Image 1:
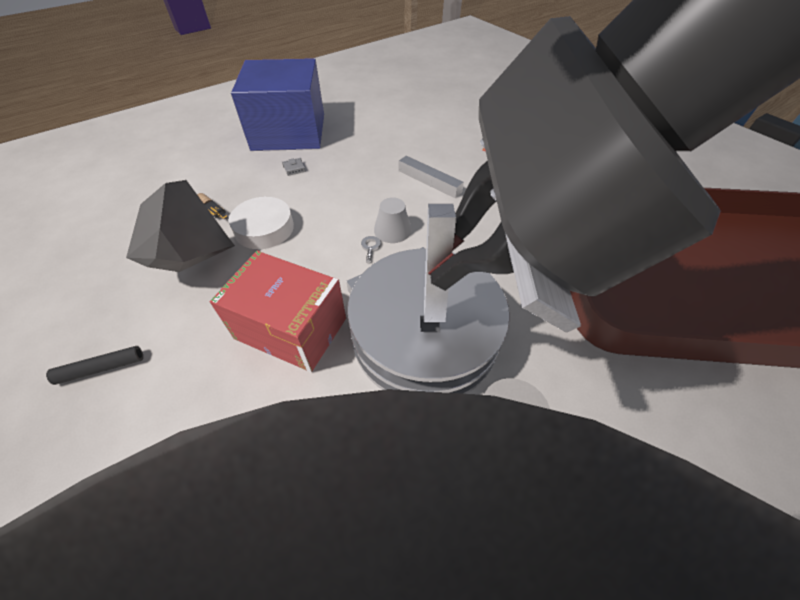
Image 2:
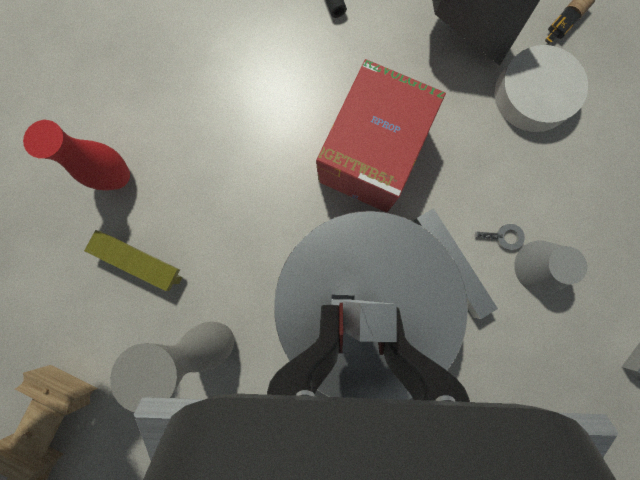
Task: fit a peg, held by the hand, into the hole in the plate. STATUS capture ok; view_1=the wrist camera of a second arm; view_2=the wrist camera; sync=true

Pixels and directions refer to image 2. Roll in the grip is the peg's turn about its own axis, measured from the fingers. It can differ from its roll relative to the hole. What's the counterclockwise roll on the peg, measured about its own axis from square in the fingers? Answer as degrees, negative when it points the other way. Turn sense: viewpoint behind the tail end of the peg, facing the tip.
0
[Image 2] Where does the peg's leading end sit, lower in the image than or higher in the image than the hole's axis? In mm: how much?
Lower, 2 mm
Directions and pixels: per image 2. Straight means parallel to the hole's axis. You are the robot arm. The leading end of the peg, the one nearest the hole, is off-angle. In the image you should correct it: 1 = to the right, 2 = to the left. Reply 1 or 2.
1
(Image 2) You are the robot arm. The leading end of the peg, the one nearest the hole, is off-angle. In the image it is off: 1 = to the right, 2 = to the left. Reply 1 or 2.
2
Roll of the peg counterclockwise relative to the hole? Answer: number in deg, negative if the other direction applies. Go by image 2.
0
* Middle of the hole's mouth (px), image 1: [430, 323]
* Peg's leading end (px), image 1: [434, 314]
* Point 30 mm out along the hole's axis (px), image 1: [434, 292]
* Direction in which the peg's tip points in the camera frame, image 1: [0.03, 0.69, 0.72]
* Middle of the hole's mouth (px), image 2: [342, 306]
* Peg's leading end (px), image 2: [343, 311]
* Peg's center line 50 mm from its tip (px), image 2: [365, 318]
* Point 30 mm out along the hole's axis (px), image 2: [344, 310]
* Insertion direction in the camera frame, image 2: [0.02, 0.13, 0.99]
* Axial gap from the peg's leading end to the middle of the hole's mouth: 10 mm
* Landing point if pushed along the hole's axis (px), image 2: [342, 310]
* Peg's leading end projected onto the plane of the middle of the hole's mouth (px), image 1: [433, 324]
